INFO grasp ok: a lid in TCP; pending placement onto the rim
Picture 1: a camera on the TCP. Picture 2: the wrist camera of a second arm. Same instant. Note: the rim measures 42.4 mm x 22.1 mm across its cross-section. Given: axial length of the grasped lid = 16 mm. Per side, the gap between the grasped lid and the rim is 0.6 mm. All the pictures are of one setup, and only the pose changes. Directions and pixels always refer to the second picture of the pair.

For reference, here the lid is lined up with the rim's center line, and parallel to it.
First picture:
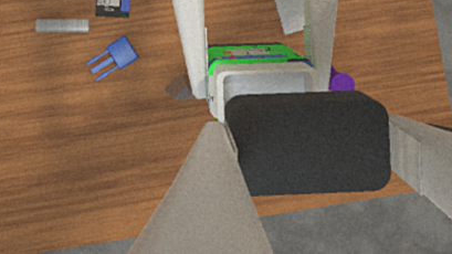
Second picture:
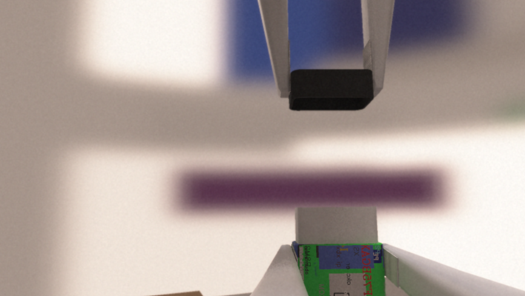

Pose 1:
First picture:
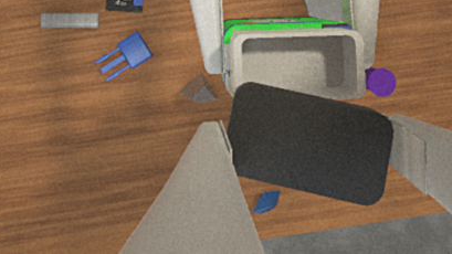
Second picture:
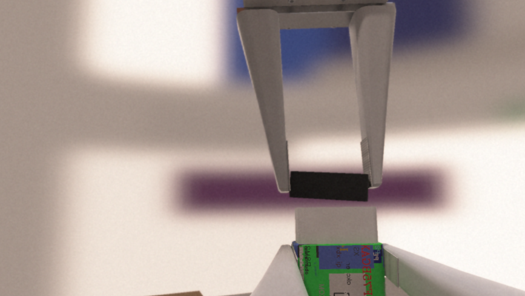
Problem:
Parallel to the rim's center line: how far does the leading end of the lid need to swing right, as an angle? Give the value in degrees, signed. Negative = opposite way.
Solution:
4
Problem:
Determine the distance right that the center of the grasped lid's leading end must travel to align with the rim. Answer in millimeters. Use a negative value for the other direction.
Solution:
3.1
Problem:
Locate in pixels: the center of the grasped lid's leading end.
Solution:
[328, 199]

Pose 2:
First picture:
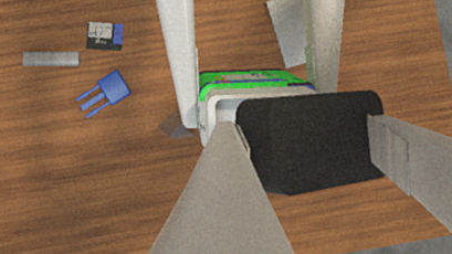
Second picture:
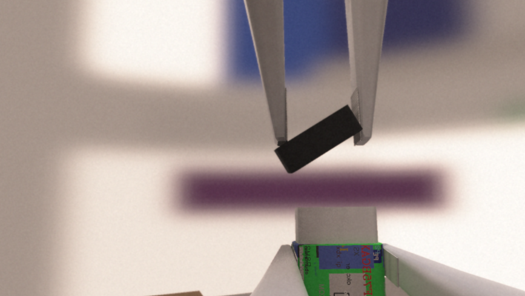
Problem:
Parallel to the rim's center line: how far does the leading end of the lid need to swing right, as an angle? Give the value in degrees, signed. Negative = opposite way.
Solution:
-29
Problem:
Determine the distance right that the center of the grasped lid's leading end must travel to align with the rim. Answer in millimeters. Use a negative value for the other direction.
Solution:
4.3
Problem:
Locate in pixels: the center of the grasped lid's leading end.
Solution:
[324, 152]

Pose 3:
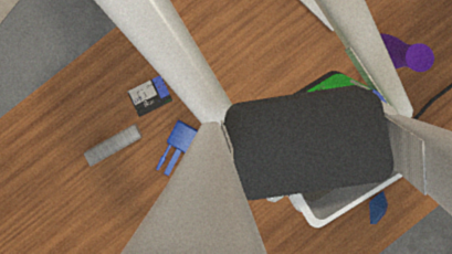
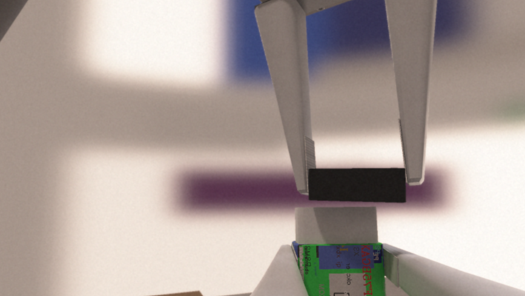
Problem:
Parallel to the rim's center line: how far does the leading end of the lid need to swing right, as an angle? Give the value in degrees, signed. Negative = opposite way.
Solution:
2
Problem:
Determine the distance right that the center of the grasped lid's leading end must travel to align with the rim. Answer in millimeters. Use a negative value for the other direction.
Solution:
-12.3
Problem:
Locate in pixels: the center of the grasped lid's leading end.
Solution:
[357, 200]
